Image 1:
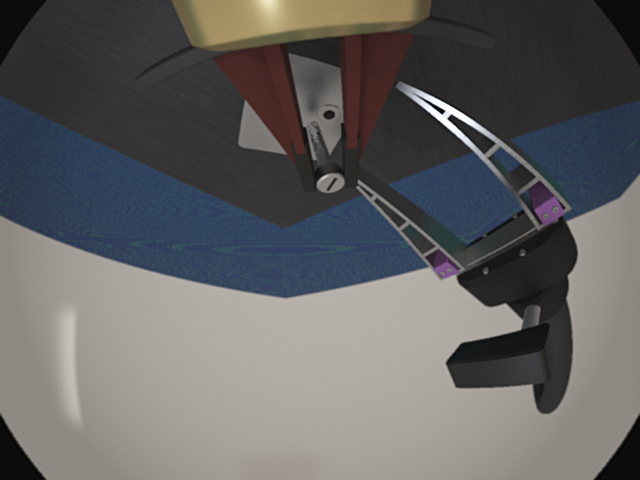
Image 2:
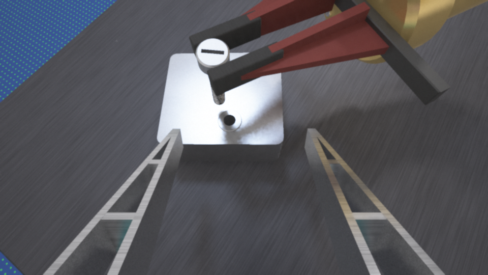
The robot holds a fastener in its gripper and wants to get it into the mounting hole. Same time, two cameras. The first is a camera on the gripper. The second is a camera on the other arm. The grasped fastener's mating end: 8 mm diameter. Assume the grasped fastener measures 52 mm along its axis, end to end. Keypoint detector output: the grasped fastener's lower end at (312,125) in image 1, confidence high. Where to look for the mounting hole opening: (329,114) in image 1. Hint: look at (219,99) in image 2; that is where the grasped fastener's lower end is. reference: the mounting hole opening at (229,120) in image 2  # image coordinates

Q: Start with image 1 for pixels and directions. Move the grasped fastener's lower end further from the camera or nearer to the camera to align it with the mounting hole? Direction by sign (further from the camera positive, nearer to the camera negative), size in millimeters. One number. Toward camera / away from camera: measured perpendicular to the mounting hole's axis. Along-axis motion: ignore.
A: -1.2
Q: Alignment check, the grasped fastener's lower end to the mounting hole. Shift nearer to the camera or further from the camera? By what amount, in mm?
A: Nearer, 1.2 mm
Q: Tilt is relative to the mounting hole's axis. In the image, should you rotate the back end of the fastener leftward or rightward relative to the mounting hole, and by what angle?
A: Leftward, 8.4°
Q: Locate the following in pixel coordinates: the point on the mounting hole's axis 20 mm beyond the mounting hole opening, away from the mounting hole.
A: (332,132)
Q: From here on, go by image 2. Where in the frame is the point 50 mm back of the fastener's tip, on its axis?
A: (212,54)
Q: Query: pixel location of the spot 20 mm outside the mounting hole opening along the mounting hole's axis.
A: (226,104)
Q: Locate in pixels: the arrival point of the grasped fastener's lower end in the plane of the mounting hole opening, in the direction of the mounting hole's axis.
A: (221,107)
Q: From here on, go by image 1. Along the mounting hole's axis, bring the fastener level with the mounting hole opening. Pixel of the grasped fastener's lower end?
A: (312,118)
